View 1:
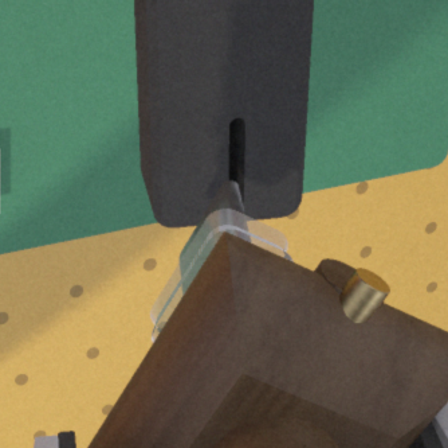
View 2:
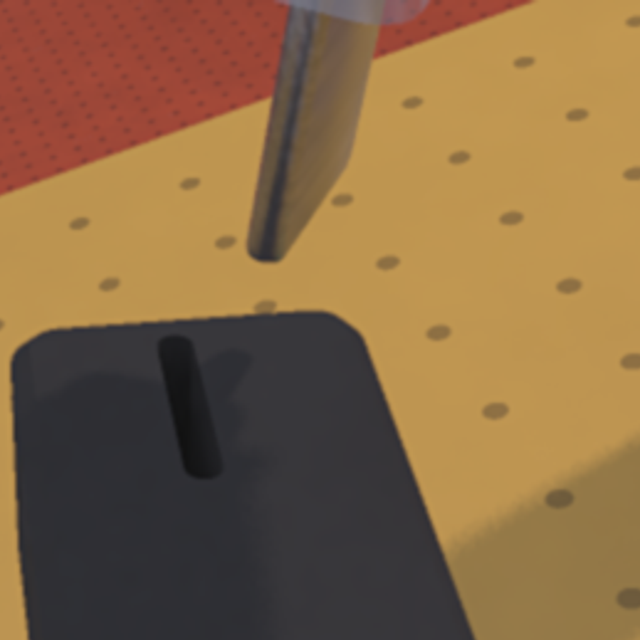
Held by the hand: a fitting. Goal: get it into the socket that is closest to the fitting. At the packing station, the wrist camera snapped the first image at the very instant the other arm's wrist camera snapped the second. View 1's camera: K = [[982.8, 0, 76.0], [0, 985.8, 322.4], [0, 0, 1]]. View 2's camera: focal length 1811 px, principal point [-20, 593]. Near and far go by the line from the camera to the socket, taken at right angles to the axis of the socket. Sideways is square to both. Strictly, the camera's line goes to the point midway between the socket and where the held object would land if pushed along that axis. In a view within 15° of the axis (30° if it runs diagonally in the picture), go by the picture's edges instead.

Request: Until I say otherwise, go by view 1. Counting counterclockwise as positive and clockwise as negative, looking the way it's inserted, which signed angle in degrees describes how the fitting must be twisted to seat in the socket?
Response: 29.4°
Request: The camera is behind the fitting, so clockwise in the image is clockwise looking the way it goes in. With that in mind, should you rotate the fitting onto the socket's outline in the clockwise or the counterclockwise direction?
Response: Rotate it in the counterclockwise direction.
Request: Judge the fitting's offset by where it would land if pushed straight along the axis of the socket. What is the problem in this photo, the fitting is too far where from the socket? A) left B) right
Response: A
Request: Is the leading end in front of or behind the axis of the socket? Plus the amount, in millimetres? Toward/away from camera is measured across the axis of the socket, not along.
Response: 0 mm
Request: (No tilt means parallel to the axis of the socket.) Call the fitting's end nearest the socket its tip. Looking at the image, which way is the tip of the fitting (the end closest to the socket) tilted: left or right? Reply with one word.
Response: right
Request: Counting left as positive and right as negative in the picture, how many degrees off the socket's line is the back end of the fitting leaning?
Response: 5.4°
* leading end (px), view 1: [207, 221]
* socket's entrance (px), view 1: [236, 164]
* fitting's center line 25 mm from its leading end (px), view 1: [218, 286]
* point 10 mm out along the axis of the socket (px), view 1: [246, 184]
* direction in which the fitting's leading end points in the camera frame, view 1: [0.03, -0.55, 0.83]
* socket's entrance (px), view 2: [188, 403]
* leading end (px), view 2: [298, 206]
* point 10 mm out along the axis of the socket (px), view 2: [192, 309]
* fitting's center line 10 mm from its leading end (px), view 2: [320, 96]
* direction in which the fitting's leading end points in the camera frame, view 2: [-0.06, 0.73, 0.68]
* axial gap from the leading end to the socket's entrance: 17 mm
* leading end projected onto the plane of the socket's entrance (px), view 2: [284, 369]
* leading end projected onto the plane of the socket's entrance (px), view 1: [193, 185]
